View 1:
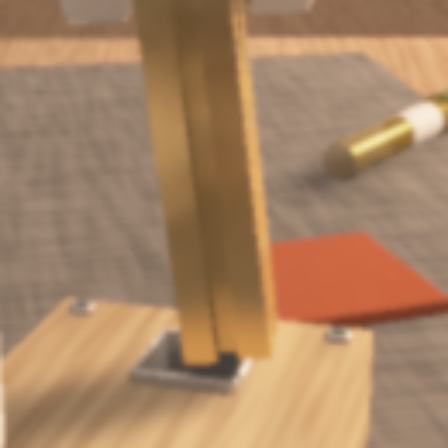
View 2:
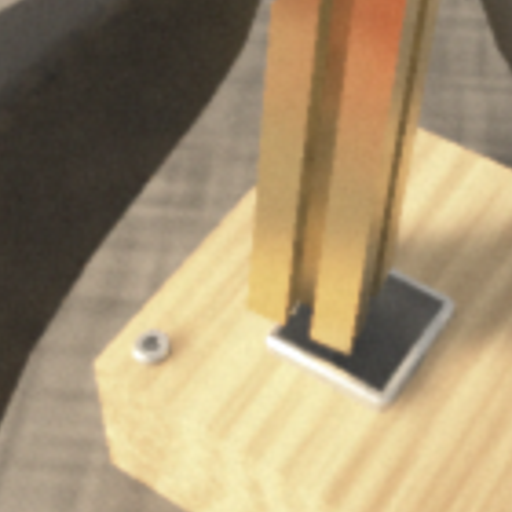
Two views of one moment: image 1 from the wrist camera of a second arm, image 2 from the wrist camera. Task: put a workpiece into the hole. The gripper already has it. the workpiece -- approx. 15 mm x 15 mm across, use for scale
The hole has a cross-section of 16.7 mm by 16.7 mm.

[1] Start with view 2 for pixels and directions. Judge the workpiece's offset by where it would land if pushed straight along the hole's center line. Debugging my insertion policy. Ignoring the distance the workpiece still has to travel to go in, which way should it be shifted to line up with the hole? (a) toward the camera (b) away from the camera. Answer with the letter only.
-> a
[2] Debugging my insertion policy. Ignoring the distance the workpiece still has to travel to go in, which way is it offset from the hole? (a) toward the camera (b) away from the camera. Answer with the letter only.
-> b
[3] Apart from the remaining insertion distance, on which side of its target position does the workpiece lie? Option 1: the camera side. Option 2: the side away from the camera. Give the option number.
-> 2
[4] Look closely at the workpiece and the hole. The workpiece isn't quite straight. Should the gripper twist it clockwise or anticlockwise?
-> clockwise
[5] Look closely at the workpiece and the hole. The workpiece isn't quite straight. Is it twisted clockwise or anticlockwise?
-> anticlockwise
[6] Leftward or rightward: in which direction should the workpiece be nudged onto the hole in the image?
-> Rightward
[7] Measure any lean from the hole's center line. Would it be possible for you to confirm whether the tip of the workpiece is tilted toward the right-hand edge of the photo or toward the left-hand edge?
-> It is tilted toward the left-hand edge.
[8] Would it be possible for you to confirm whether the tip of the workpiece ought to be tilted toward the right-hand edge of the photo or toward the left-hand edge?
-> It ought to be tilted toward the right-hand edge.
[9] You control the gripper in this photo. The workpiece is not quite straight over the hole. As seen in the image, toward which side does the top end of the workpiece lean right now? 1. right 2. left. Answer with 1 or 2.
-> 1
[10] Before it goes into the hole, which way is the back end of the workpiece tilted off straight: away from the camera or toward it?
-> The back end is tilted 4° toward the camera.
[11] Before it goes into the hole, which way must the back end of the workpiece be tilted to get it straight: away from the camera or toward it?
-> The back end must be tilted 4° away from the camera.
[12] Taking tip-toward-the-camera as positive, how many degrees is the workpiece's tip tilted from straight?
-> -4 degrees
